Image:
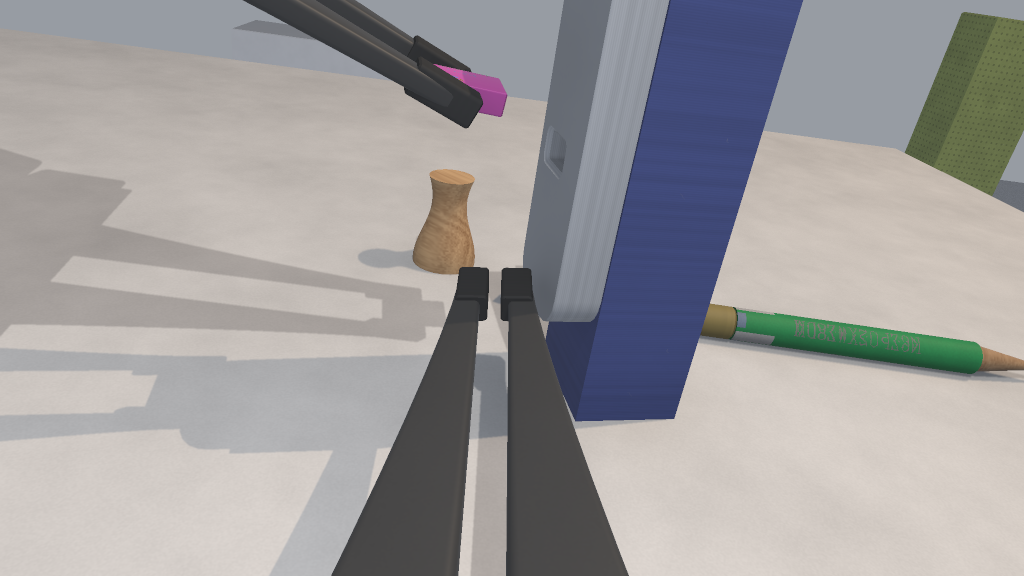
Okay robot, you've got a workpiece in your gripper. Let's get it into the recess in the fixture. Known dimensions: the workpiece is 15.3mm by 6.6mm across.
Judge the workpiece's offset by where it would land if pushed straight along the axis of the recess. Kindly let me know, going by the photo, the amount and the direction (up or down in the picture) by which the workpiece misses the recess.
Up, 13 mm
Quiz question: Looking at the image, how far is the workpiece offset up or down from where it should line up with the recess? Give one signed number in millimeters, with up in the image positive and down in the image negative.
+13 mm
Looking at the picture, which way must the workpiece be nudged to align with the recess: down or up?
Down
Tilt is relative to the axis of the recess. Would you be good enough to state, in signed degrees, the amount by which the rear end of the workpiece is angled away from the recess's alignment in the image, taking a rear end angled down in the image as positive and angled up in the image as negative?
-6°
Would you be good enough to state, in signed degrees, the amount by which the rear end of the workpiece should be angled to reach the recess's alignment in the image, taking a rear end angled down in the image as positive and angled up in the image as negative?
+6°
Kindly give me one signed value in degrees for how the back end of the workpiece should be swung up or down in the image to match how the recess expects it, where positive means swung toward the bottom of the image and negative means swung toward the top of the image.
+6°
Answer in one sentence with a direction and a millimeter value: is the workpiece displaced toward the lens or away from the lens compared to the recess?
It is displaced 4 mm toward the lens.
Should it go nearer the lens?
No
